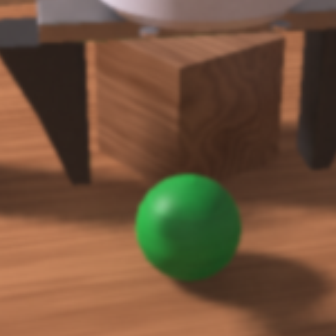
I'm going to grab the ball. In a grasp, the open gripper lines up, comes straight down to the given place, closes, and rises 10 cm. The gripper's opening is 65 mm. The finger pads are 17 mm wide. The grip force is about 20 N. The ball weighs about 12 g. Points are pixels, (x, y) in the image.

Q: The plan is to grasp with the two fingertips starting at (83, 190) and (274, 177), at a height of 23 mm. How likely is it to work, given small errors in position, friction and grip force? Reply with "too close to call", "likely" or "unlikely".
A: unlikely
